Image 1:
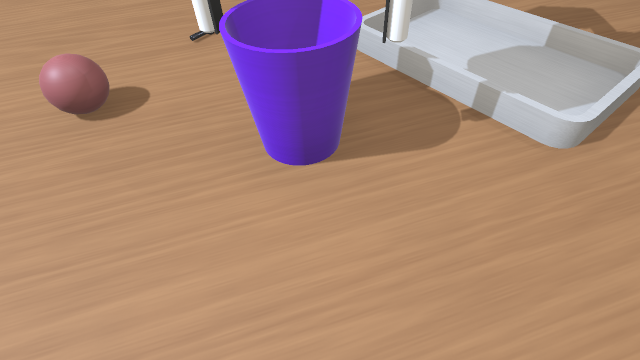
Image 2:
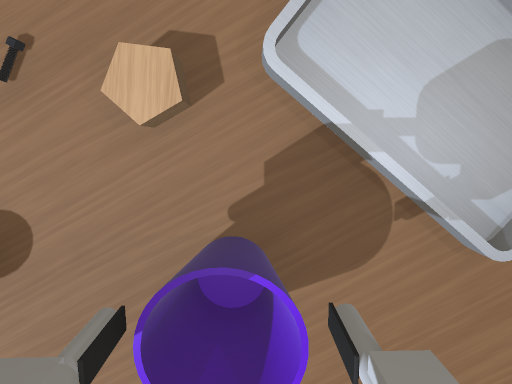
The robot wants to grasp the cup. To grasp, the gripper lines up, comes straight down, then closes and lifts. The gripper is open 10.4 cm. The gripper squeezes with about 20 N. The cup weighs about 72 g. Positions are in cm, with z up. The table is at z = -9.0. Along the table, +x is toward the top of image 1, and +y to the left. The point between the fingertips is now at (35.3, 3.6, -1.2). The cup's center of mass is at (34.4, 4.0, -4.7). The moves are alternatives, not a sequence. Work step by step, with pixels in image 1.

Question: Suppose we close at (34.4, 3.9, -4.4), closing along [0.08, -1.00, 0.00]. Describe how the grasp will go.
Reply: Open fingertips: (220, 92) and (373, 81)
Their height above the table: 4.6 cm
Way in: clear.
The fingers overlap it by 4.7 cm from their tips.
Width at the pads: 8.2 cm
Once gripped, the pads press on it about 10° from head-on.
Weight: about 72 g
Center of mass: (297, 90), 0.1 cm horizontally from the middle of where it's gripped
The pads can hold that.
Answer: It's held firmly, and lifts cleanly.

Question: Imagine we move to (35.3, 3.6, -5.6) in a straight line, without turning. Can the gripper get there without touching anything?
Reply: Path of the gripper's tip: (299, 34) to (304, 93)
Height above the table: 7.8 cm to 3.4 cm
Nothing is in the way.
Answer: Yes

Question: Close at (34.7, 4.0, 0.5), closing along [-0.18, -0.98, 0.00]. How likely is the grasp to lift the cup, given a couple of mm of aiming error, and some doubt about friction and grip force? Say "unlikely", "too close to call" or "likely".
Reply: Open fingertips: (208, 8) and (380, 15)
Their height above the table: 9.5 cm
Way in: clear.
Between the pads: nothing. They close 0.2 cm short of it.
Answer: unlikely

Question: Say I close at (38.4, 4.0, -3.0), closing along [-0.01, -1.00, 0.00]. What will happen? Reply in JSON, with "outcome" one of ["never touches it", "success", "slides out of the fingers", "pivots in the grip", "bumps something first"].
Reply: Open fingertips: (226, 41) and (370, 36)
Their height above the table: 6.0 cm
Way in: clear.
The fingers overlap it by 3.2 cm from their tips.
They meet a corner or a slope.
That's too steep for friction to hold.
Answer: {"outcome": "slides out of the fingers"}

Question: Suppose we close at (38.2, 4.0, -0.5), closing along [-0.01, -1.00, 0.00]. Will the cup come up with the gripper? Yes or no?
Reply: Open fingertips: (218, 7) and (373, 2)
Their height above the table: 8.5 cm
Way in: clear.
The fingers overlap it by 0.7 cm from their tips.
They meet a corner or a slope.
That's too steep for friction to hold.
Answer: No
